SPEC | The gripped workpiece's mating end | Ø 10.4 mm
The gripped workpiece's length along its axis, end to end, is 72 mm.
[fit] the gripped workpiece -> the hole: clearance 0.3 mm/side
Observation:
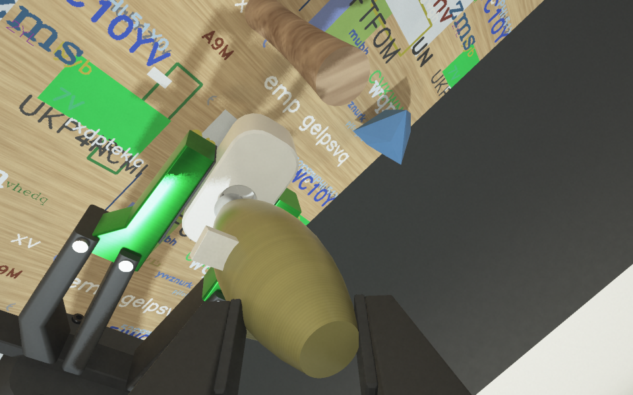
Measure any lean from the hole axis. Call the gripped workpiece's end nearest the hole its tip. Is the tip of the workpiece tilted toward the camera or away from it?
away
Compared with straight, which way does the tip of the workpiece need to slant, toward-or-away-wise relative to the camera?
Toward the camera
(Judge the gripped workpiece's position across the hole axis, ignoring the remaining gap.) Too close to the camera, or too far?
Too far.
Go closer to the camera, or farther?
Closer.
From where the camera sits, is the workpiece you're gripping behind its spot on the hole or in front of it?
Behind
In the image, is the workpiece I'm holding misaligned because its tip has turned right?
No
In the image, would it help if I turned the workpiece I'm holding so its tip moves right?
Yes
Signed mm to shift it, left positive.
-3 mm
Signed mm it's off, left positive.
3 mm
